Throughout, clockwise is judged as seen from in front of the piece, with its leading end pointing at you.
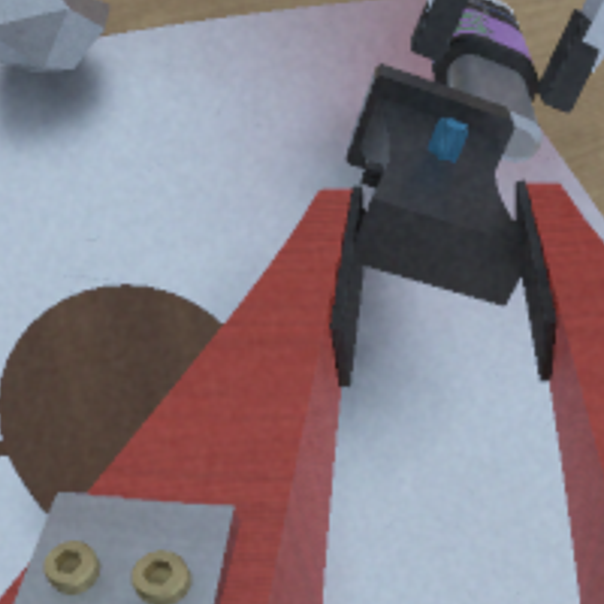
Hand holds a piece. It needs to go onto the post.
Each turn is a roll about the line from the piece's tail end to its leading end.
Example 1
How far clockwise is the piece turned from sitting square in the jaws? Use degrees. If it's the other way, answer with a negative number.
-23
